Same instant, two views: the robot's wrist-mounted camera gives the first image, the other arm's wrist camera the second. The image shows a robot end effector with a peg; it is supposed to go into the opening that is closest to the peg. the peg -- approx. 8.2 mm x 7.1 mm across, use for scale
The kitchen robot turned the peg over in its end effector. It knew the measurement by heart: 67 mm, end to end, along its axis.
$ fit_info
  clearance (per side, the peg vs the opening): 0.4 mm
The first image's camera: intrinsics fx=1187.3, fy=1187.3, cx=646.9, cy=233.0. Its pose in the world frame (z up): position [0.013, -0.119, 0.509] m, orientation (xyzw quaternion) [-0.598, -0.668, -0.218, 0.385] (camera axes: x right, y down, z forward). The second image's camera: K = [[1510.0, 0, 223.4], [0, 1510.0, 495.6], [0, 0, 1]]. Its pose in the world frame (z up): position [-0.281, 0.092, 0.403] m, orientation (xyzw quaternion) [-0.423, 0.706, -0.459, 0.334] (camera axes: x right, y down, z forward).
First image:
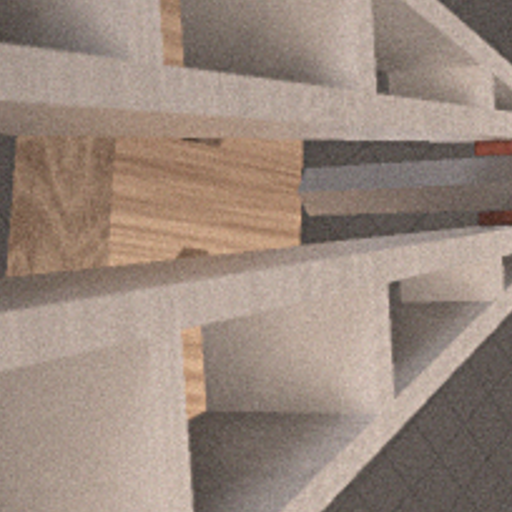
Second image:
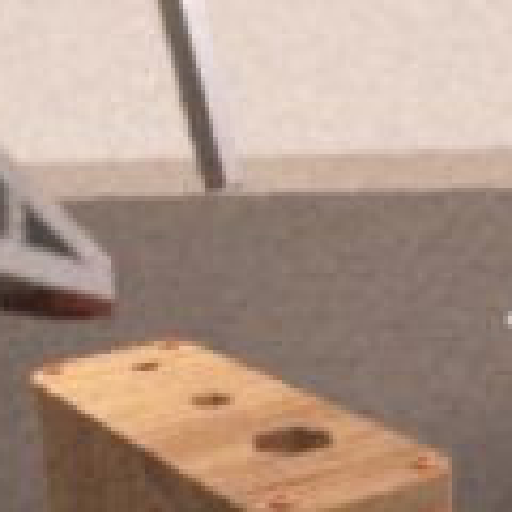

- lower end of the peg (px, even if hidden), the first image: [315, 191]
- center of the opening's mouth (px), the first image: [194, 270]
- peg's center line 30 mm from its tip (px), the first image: [462, 184]
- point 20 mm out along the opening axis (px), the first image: [260, 251]
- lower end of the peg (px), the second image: [224, 189]
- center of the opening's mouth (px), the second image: [212, 400]
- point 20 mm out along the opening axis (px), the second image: [202, 295]
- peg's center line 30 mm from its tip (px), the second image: [181, 13]
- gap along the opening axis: 39.2 mm
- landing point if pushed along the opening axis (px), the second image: [242, 404]
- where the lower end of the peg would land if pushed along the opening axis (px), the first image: [178, 234]
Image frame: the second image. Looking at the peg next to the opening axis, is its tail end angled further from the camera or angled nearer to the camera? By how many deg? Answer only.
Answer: further, 5°
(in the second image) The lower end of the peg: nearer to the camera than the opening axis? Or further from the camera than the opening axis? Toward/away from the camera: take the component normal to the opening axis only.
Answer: nearer
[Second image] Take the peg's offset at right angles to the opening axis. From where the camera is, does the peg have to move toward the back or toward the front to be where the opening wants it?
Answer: back
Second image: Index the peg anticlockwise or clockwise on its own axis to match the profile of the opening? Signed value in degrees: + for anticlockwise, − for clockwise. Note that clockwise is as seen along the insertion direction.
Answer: -13
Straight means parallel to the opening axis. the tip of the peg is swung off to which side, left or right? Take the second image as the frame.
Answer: right
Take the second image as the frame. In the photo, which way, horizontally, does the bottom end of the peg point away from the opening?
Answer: Right
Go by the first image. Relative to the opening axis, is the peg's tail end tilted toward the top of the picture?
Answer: no
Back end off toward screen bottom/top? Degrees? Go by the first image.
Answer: Toward screen bottom, 10°
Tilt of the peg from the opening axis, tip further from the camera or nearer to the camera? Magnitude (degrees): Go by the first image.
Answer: nearer, 2°
